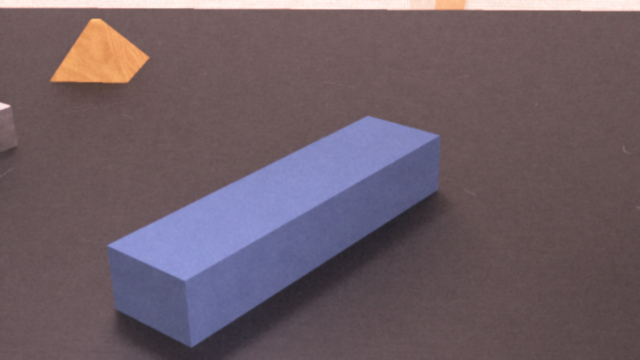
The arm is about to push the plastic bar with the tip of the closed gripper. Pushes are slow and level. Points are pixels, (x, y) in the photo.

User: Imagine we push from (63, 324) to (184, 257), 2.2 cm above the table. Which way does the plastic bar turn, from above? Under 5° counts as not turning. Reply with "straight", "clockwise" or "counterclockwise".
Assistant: straight
